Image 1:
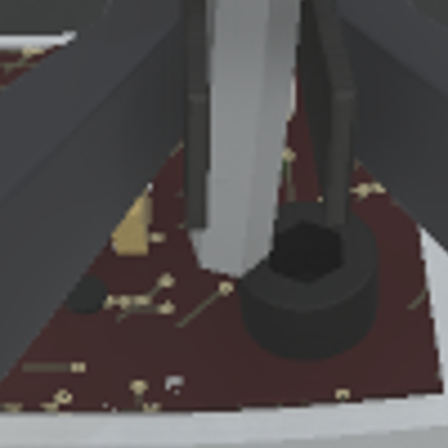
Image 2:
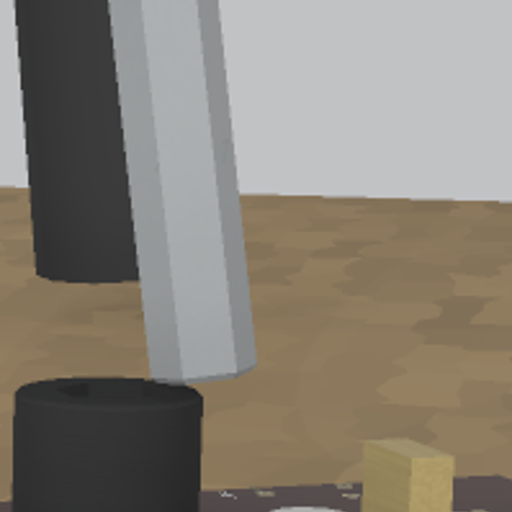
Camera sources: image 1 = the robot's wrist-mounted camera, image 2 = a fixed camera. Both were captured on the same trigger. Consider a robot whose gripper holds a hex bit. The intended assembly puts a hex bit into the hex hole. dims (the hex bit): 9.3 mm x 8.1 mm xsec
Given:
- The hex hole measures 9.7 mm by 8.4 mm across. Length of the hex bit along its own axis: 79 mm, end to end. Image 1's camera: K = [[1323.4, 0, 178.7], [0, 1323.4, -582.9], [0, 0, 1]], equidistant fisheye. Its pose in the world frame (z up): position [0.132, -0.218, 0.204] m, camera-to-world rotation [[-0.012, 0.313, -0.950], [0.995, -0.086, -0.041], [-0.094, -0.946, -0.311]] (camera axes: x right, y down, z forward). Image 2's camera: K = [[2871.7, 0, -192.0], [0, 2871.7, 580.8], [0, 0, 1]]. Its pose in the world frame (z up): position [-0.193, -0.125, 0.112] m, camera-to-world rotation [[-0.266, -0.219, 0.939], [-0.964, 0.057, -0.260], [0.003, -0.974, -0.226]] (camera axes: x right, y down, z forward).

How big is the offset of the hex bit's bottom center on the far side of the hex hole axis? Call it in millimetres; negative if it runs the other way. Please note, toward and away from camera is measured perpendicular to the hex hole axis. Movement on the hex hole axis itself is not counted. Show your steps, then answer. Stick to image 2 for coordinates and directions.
Image 2: bottom at (204, 377), hex hole at (108, 390)
Image 1: bottom at (229, 246), hex hole at (305, 252)
Let g be the gap along the axis, d the offset away from image 2's camera, and s the offset to the right in image 2
s ≈ 8.3 mm
In image 2 it looks 1.3 mm out along the axis: 0.99 g + 0.16 d = 1.3
In image 1 it looks 1.2 mm out along the axis: 0.58 g - 0.76 d + 0.3 s = 1.2
Solving: g = 0.9 mm, d = 2.4 mm
Final answer: 2.4
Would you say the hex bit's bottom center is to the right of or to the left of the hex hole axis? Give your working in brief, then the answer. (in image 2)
Bottom at (204, 377), hex hole at (108, 390)
Gap along the axis ≈ 1.0 mm
Pushed straight in, it lands at (204, 388)
Its miss has a component of 95.7 px to the right
Scale that way ≈ 11.51 px/mm
Offset = 95.7 / 11.51 = 8.3 mm
Final answer: right
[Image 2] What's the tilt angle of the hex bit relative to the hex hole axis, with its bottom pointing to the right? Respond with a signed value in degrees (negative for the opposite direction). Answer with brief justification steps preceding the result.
Bottom at (204, 377)
20 mm back along its center line: (179, 148)
If it were straight, that would be at (212, 147)
The difference has a component of 32.8 px to the left
At about 11.69 px/mm, that's 32.8 / 11.69 = 2.8 mm
Its tail end leans asin(2.8 / 20) = 8° that way, so its bottom points to the right
Final answer: 8
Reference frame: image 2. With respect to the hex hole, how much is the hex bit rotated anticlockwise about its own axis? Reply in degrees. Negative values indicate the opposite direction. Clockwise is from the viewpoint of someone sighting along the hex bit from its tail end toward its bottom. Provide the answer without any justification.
14
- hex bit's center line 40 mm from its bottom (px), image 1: (248, 36)
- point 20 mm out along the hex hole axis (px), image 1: (299, 146)
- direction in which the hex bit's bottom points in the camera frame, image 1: [-0.02, 0.92, 0.40]
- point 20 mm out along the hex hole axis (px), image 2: (114, 160)
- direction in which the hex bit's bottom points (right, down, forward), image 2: [0.13, 0.98, 0.16]
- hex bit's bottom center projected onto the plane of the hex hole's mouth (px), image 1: (230, 251)
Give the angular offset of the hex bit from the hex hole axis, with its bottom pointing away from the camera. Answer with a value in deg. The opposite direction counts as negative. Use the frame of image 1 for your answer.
6
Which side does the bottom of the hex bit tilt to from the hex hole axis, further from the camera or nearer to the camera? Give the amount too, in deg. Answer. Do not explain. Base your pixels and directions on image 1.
further, 6 deg
